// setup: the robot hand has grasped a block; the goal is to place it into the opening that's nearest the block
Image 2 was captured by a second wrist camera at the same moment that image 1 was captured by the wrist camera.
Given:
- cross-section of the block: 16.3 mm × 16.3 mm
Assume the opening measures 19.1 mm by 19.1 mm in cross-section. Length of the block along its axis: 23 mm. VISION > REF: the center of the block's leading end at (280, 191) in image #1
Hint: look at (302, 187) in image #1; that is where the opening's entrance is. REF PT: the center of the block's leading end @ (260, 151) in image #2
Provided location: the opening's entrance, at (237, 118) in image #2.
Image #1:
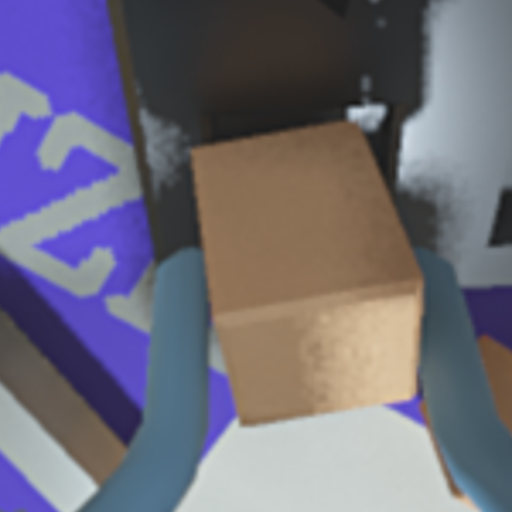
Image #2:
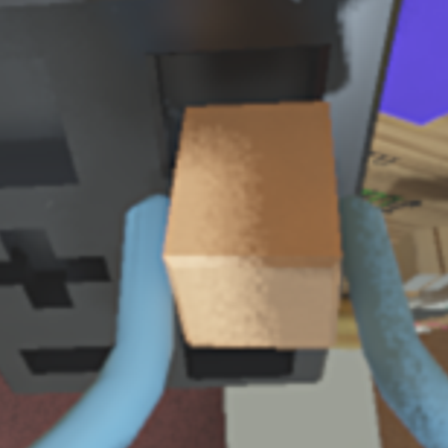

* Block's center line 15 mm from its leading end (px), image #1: (307, 297)
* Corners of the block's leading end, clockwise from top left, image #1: (199, 149), (347, 122), (350, 228), (221, 251)
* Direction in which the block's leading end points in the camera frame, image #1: [-0.11, -0.68, 0.72]
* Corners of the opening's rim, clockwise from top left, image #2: (154, 61), (321, 51), (308, 166), (168, 173)
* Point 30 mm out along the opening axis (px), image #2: (257, 334)
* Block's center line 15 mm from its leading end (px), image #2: (257, 247)
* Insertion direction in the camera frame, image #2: [-0.01, -0.74, 0.67]
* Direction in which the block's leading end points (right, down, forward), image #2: [0.10, -0.73, 0.67]
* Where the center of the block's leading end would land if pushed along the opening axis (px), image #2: (258, 132)
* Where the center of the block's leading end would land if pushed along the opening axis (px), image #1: (278, 171)
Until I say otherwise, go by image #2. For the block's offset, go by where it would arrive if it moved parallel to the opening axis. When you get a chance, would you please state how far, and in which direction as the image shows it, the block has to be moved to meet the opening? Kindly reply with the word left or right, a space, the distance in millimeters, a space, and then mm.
left 2.4 mm
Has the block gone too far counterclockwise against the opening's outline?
Yes
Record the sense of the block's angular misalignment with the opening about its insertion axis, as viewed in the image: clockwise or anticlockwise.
anticlockwise
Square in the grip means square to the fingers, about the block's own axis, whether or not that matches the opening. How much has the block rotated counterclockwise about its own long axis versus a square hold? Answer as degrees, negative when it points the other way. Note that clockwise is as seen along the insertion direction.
8
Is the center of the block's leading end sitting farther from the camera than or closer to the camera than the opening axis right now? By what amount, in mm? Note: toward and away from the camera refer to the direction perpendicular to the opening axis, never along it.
2.8 mm farther
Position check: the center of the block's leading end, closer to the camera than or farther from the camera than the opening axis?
Farther
